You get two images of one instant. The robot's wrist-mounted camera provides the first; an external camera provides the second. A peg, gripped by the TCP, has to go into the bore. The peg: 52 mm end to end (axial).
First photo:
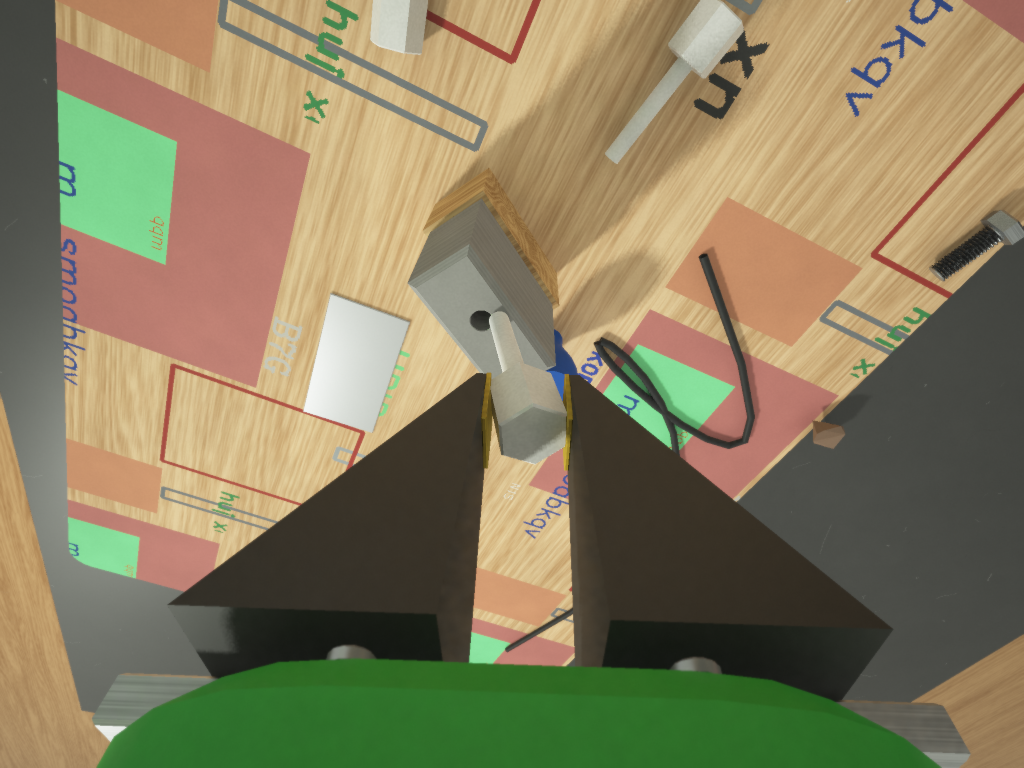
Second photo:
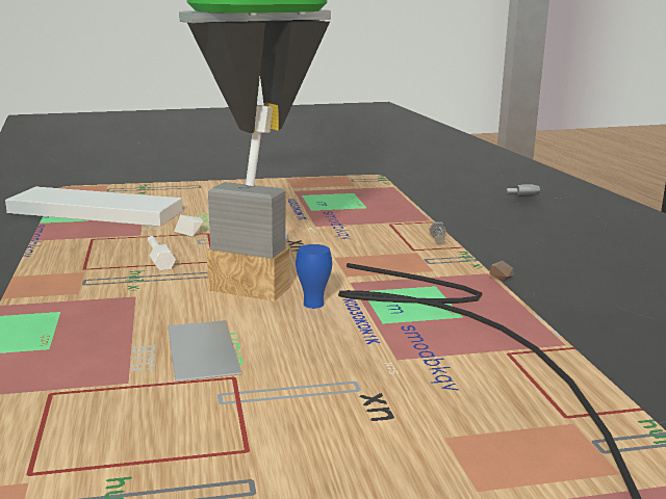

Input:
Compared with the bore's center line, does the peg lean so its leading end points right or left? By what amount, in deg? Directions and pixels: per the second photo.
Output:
left, 9°
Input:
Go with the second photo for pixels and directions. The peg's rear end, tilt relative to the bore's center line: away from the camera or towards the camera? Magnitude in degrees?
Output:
away, 7°
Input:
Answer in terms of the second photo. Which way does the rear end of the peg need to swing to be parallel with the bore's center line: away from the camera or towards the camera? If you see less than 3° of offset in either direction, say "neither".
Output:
towards
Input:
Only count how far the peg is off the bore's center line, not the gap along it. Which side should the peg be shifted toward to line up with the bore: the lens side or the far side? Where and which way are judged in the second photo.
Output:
the lens side
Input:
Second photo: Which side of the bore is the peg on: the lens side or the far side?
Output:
the far side
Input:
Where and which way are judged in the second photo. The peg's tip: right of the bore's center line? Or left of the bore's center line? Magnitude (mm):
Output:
right, 4 mm
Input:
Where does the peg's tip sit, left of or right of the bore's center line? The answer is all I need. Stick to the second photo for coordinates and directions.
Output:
right
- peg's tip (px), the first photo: (498, 320)
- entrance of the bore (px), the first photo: (481, 320)
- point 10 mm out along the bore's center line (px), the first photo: (478, 338)
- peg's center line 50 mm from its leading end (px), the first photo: (532, 429)
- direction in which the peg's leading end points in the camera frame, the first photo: [-0.16, -0.55, 0.82]
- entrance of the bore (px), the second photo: (243, 187)
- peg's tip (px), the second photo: (249, 185)
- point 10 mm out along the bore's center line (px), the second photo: (243, 172)
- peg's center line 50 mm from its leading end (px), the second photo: (260, 109)
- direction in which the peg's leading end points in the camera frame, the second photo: [-0.15, 0.97, 0.20]
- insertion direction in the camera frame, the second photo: [-0.01, 0.94, 0.33]
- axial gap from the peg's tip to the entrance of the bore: 1 mm
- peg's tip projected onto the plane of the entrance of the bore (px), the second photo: (249, 186)
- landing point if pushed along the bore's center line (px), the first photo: (499, 319)
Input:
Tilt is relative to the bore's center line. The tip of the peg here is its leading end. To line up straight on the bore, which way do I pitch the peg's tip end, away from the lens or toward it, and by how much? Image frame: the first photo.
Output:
Toward the lens, 3°
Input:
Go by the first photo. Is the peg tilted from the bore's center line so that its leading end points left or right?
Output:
left
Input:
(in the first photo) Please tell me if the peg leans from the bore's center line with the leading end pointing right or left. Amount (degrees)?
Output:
left, 11°
